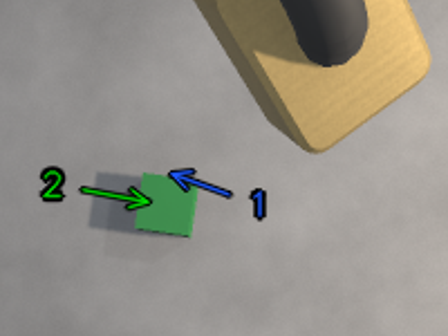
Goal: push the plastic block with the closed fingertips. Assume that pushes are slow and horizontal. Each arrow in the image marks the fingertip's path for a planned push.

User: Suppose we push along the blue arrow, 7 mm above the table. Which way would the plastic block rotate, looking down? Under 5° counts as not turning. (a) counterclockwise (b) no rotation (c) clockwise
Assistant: a
